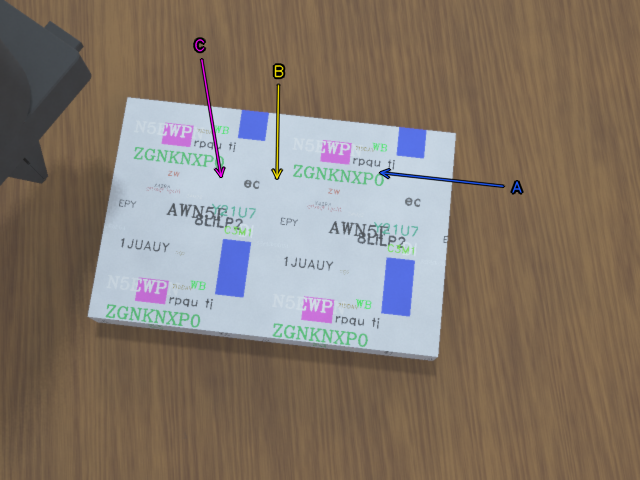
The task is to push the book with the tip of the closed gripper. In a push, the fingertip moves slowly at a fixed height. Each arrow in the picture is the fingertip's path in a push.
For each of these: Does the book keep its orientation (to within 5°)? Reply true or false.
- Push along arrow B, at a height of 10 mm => true
